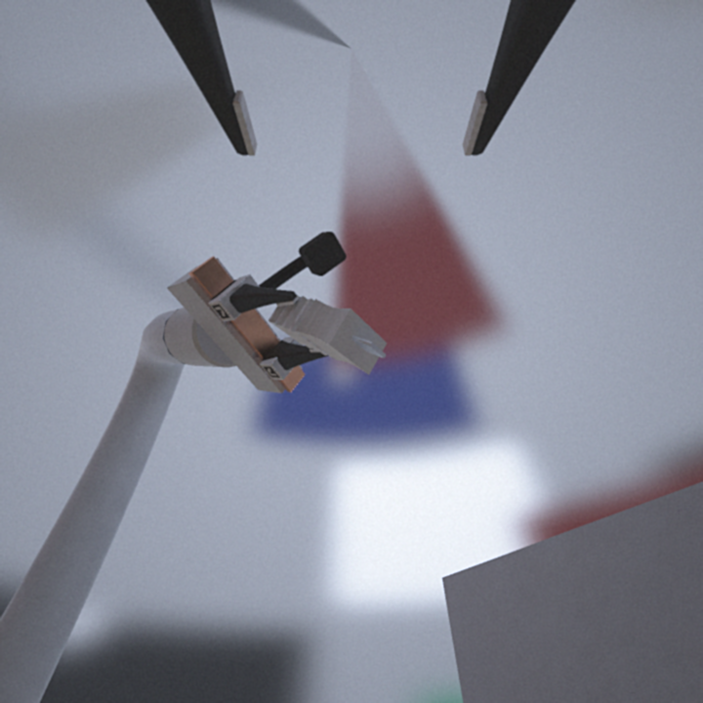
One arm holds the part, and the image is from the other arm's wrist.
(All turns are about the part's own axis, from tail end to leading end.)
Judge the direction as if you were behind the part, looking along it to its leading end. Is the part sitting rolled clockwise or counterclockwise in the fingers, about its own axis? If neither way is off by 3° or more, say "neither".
clockwise
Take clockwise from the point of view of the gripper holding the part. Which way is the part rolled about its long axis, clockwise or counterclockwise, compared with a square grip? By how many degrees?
clockwise, 19°
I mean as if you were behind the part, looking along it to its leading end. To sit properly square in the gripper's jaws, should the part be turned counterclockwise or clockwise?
counterclockwise
